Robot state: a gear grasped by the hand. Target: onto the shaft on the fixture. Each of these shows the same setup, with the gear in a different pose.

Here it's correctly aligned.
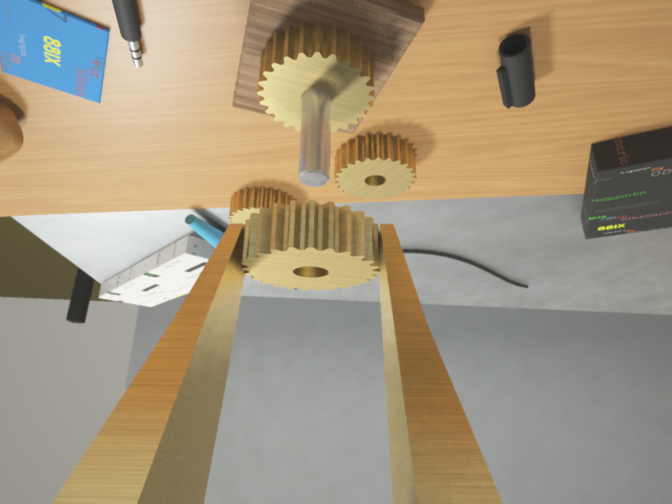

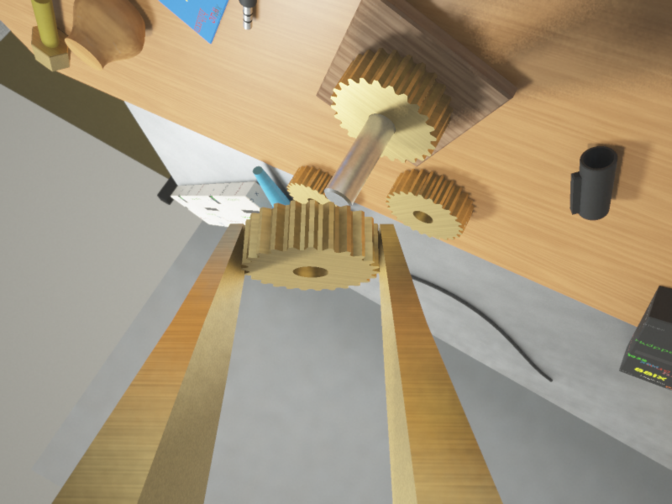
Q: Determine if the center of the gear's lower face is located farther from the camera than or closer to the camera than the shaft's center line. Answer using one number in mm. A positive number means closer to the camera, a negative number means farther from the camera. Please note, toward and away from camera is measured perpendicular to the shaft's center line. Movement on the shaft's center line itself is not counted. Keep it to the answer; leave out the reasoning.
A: 5.2
